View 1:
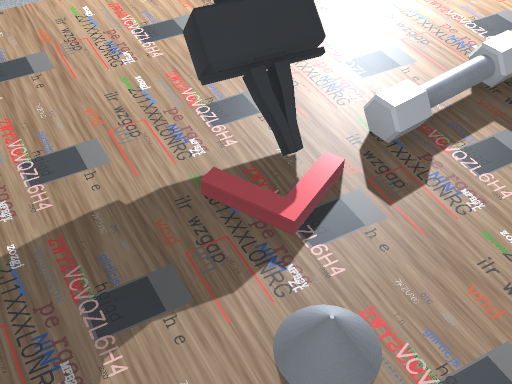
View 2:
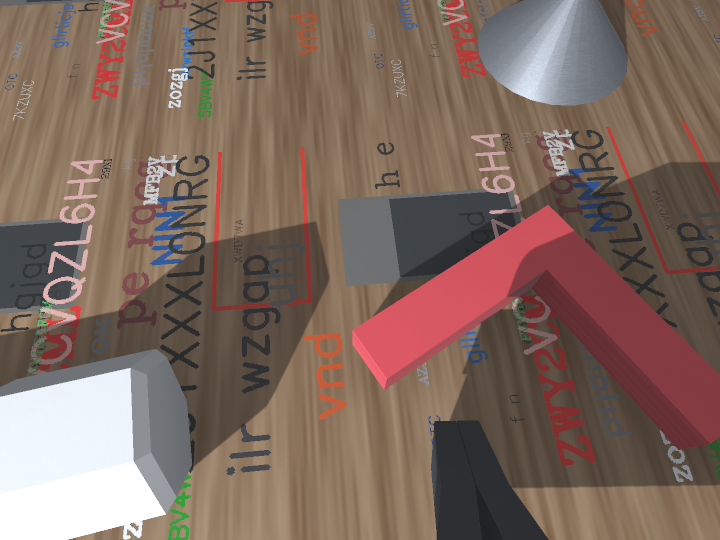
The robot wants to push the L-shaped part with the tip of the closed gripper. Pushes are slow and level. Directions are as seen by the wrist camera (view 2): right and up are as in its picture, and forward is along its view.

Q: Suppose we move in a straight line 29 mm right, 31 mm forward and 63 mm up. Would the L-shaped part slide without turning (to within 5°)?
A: No
